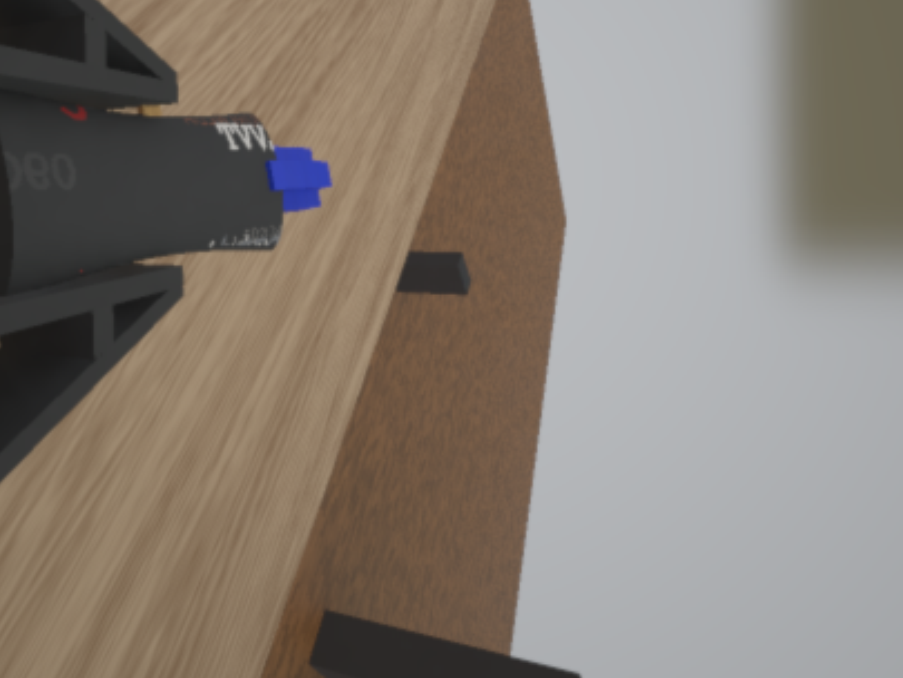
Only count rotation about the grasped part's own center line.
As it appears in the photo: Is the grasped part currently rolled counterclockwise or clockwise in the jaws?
Counterclockwise
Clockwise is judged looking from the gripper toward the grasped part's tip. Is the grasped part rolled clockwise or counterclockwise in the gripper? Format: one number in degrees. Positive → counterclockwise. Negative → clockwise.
10
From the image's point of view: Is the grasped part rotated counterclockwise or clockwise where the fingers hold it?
Counterclockwise
